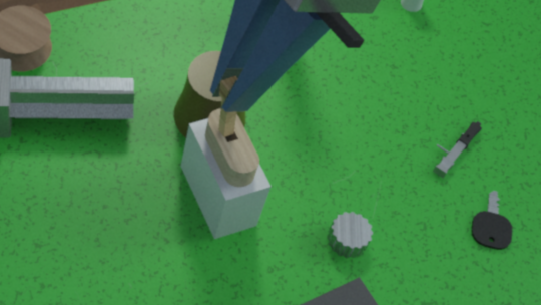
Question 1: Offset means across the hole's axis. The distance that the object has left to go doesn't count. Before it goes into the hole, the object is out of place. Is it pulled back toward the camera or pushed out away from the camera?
Pushed out
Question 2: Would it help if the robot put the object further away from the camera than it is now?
No
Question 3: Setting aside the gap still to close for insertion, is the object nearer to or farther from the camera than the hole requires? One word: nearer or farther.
farther
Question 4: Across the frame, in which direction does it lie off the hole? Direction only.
left
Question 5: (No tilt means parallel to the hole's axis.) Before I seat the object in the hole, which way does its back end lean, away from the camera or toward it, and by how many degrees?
Away from the camera, by 8.2 degrees.
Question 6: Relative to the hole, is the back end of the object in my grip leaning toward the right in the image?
No
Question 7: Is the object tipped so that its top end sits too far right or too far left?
left
